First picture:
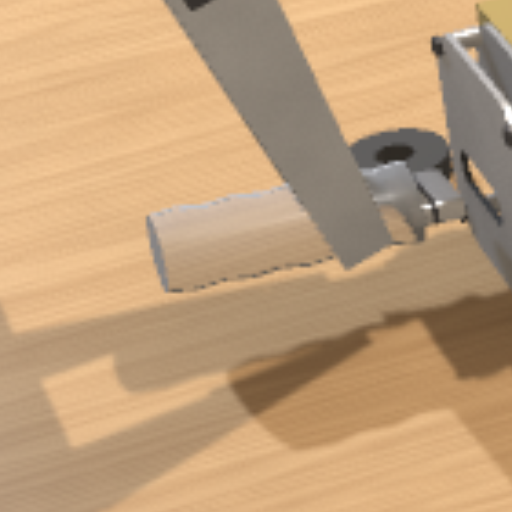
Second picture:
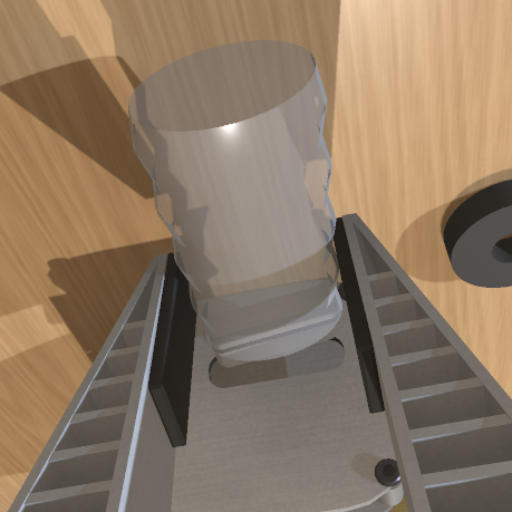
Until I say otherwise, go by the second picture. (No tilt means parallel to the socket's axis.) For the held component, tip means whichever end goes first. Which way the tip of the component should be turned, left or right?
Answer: It should be turned to the right.

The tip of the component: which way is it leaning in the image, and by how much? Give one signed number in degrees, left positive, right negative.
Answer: 2°

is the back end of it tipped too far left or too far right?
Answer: right

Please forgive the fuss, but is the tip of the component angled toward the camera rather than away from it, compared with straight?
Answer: No

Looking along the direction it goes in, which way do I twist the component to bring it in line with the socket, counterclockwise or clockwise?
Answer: Twist it 9° clockwise.

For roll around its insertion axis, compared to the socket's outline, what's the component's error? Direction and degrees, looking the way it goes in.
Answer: Counterclockwise 9°

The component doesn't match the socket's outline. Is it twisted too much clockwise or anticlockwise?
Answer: anticlockwise

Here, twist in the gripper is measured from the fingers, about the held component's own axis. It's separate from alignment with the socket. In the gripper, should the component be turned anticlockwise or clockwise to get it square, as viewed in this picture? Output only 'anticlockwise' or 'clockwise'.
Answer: clockwise

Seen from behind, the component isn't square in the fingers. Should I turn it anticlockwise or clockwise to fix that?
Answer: clockwise

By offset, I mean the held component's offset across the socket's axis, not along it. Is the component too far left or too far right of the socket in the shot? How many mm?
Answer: Right, 1.6 mm
